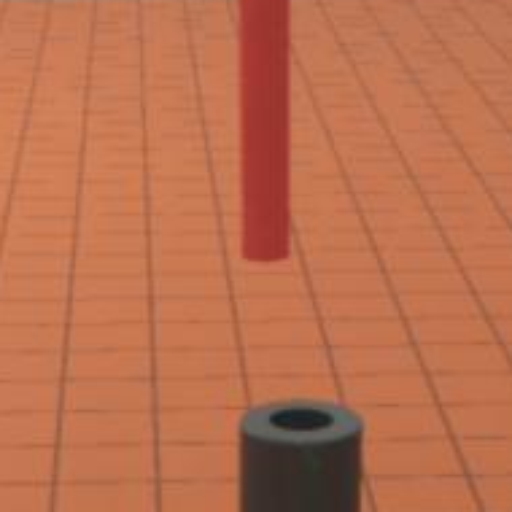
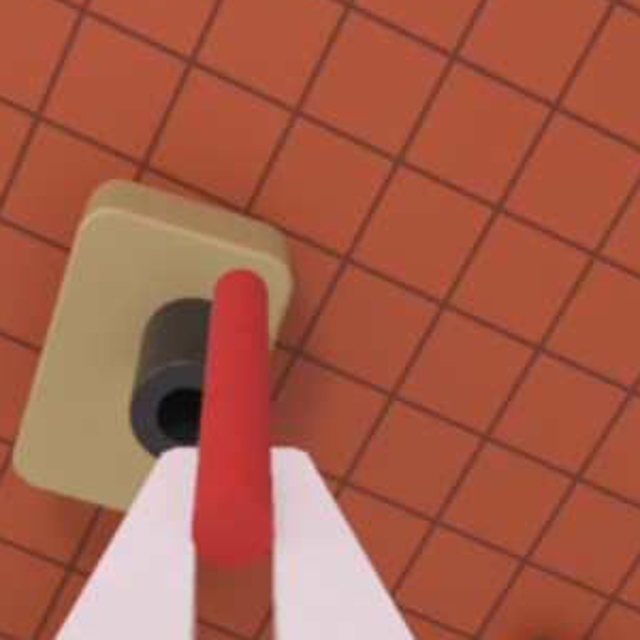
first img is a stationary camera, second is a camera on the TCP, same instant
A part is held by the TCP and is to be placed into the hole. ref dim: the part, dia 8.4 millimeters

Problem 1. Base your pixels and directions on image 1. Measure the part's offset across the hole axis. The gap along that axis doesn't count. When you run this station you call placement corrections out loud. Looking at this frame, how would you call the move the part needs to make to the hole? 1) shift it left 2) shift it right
2

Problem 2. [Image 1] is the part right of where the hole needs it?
no

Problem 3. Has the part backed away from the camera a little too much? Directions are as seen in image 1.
Yes
